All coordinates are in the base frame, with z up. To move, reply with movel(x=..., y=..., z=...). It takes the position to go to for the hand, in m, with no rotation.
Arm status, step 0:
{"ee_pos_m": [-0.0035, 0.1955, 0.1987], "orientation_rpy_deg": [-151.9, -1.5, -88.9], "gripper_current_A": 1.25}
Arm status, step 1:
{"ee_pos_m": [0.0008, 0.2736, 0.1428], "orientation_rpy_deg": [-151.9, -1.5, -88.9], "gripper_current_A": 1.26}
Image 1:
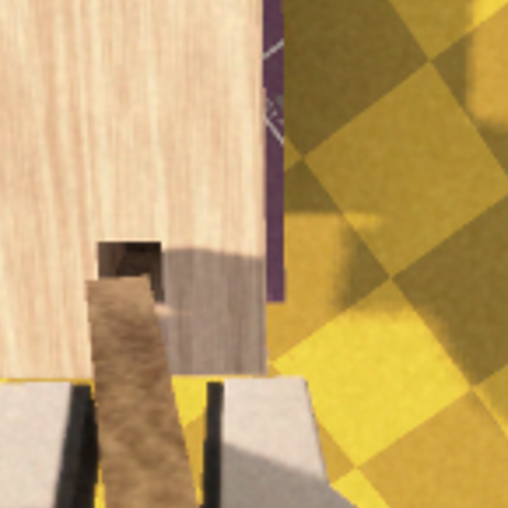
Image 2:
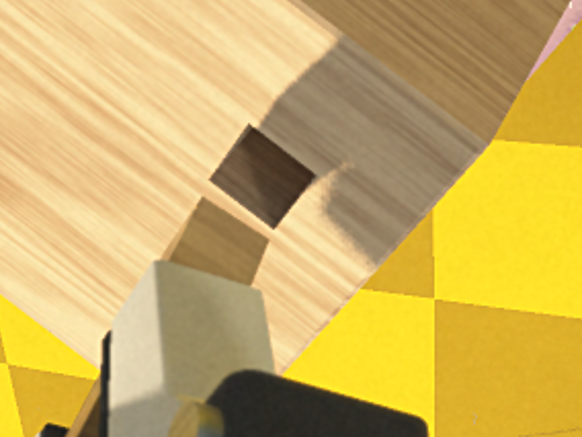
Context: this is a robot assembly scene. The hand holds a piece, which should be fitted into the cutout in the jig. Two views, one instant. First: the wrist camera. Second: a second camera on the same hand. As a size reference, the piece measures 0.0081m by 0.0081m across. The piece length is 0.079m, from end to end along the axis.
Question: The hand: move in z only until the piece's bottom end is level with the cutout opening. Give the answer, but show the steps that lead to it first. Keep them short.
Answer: Now at [0.0008, 0.2736, 0.1428]
Move by [0.0000, 0.0000, -0.0139]
x: 0.0008 + 0.0000 = 0.0008
y: 0.2736 + 0.0000 = 0.2736
z: 0.1428 - 0.0139 = 0.1289
Final answer: movel(x=0.0008, y=0.2736, z=0.1289)

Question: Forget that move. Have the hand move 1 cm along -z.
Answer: movel(x=0.0008, y=0.2736, z=0.1328)
